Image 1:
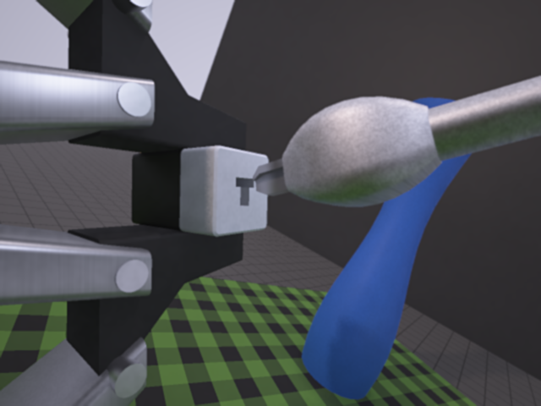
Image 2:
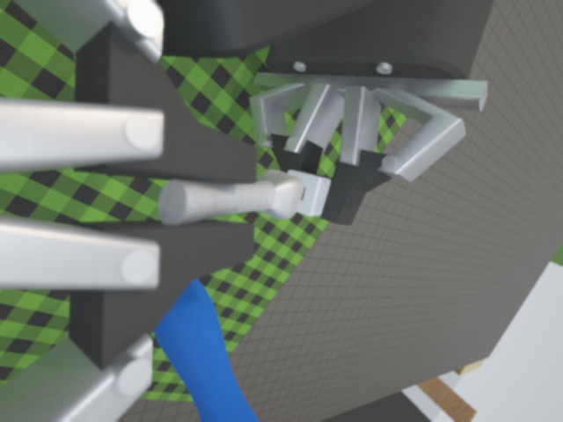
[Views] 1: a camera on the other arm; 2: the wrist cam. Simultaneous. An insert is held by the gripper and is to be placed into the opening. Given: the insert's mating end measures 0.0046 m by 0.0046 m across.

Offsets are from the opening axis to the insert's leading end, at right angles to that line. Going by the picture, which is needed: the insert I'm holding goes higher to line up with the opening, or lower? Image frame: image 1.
lower

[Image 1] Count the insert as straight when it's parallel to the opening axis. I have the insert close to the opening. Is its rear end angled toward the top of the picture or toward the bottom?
Top

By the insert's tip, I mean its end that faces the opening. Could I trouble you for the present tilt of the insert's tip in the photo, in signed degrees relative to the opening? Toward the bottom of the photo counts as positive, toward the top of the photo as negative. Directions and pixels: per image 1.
+13°

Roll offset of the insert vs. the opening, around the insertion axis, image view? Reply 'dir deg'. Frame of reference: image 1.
cw 5

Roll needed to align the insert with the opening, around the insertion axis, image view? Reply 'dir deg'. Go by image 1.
ccw 5
